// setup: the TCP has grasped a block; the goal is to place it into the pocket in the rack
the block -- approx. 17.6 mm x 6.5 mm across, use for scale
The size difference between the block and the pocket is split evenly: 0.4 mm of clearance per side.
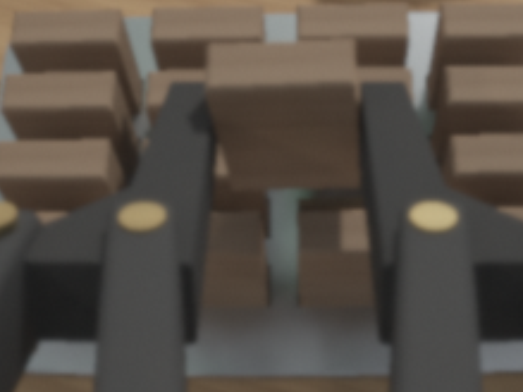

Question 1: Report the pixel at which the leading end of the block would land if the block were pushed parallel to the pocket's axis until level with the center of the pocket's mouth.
(299, 238)
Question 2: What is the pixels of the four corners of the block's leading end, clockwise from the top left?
(237, 153), (354, 150), (355, 185), (236, 188)
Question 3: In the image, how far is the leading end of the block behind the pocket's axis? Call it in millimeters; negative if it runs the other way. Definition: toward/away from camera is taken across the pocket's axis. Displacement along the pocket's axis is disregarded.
-3.8
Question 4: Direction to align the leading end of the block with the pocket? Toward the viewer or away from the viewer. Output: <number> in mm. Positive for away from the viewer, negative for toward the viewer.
3.8
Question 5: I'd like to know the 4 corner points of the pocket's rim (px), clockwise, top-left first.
(296, 197), (407, 196), (409, 237), (296, 239)
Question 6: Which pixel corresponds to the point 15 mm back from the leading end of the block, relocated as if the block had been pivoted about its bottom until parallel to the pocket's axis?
(293, 120)
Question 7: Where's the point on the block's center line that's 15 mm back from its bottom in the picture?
(288, 118)
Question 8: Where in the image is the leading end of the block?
(295, 169)
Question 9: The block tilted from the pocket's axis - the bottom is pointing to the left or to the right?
Right
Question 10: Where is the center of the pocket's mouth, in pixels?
(352, 217)
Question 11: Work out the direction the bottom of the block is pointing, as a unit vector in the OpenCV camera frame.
[0.07, 0.48, 0.88]
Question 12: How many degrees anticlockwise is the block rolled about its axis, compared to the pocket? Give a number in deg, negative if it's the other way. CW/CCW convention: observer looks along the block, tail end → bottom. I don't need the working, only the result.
0.0
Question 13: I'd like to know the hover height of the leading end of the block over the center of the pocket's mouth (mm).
27.3
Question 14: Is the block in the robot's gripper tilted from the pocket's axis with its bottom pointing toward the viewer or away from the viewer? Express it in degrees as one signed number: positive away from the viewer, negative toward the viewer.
-1.5
